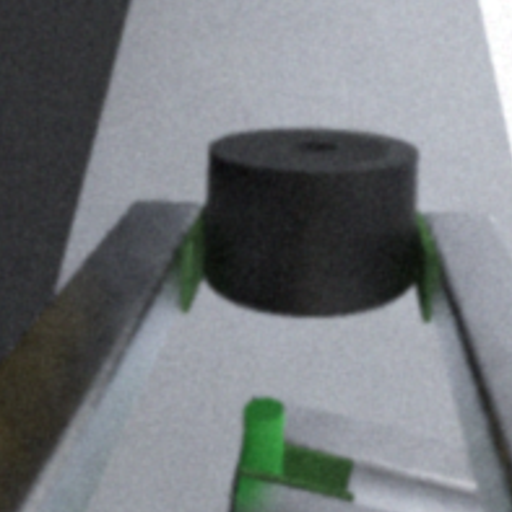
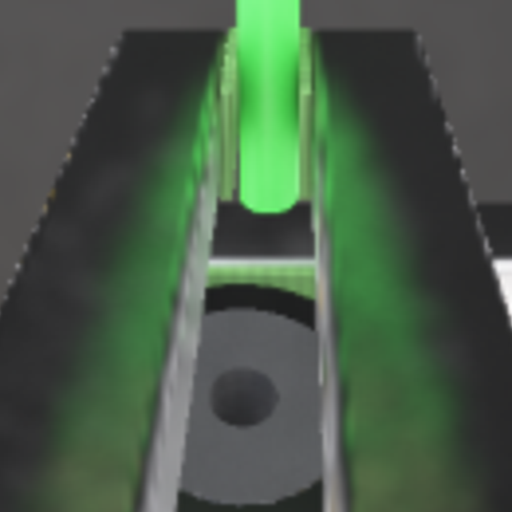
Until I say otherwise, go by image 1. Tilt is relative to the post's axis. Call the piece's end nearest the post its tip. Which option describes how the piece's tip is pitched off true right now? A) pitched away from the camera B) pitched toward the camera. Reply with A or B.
B

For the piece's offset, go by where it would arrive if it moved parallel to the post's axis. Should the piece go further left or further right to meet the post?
left

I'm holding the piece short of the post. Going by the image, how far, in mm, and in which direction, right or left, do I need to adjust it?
7 mm, left

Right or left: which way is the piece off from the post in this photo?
It's off to the right.

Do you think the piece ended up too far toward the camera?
No

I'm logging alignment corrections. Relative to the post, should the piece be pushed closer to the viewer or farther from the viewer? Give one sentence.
It should be pushed closer to the viewer.
